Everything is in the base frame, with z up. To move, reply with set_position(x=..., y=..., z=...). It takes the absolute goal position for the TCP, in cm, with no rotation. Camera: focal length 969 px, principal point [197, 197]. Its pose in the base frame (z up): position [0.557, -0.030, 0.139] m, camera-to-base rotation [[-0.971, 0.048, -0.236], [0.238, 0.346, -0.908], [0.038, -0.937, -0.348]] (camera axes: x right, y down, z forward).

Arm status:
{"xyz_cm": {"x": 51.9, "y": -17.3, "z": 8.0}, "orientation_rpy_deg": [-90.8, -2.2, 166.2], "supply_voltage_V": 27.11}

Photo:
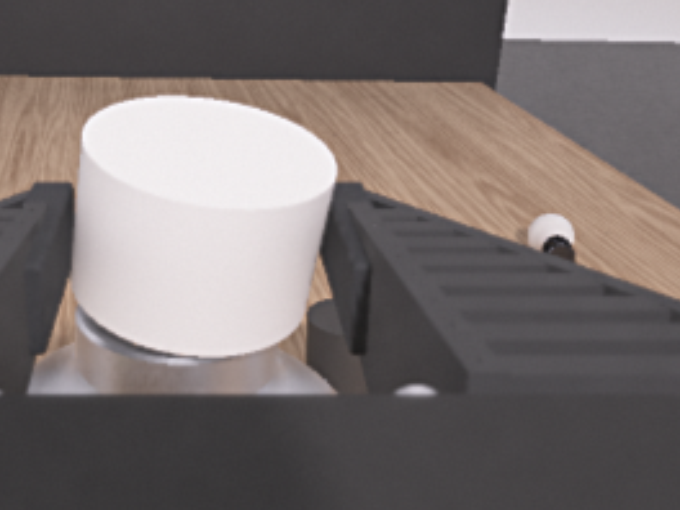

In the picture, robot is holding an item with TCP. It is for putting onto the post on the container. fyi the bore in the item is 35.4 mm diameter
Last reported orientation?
[-90.8, -2.2, 166.2]

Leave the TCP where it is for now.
set_position(x=51.9, y=-17.3, z=8.0)

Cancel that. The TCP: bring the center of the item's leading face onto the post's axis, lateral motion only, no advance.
set_position(x=52.0, y=-17.4, z=8.0)
